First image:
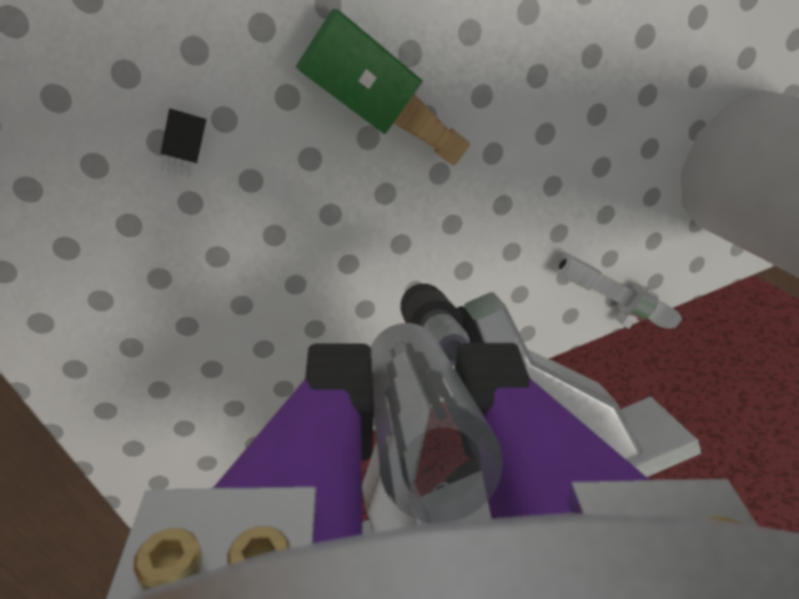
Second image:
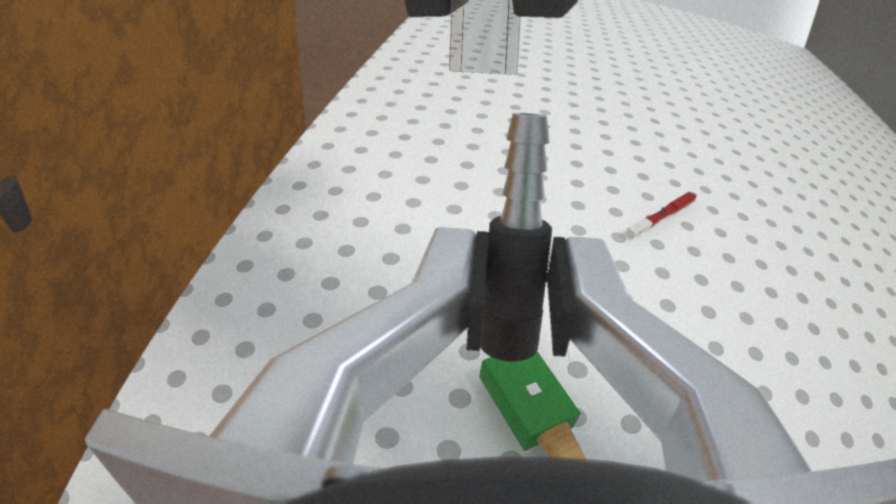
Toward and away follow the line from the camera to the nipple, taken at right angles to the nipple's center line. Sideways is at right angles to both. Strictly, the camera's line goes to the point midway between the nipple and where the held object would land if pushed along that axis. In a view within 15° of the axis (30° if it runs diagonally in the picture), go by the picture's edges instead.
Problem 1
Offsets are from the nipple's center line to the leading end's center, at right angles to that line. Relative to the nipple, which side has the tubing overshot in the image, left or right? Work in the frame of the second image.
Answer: Left
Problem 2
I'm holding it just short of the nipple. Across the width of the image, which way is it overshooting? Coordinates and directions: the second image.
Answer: To the left.
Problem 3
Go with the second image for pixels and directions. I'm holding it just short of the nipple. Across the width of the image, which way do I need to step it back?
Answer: To the right.
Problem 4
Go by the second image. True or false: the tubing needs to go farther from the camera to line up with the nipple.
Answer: False
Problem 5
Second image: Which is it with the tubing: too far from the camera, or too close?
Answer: Too far from the camera, 4.3 mm.
